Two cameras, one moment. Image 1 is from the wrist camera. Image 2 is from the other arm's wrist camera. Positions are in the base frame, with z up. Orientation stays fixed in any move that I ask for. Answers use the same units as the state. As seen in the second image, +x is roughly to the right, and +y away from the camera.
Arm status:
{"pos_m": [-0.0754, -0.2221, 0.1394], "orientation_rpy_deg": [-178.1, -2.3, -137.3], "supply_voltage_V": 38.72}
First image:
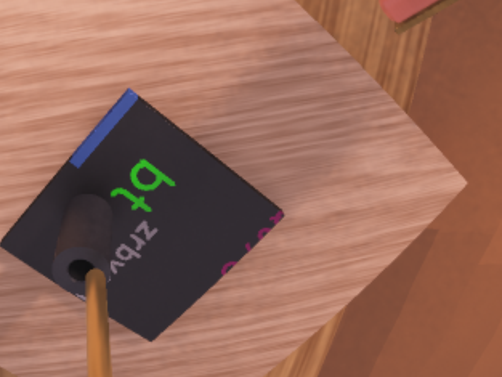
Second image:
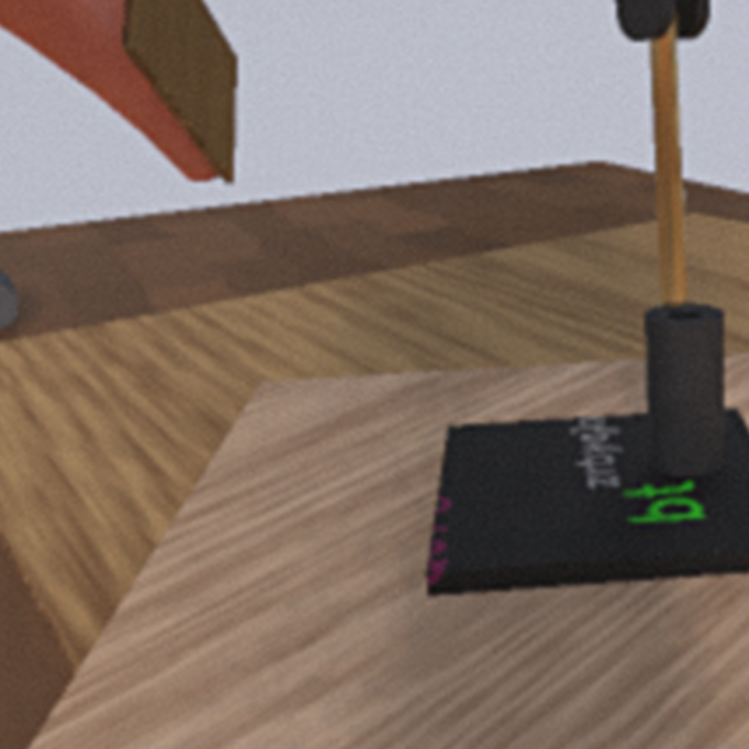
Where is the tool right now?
[-0.0754, -0.2221, 0.1394]

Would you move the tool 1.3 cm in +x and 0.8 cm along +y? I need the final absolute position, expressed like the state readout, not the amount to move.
[-0.0624, -0.2141, 0.1394]

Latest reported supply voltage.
38.72 V
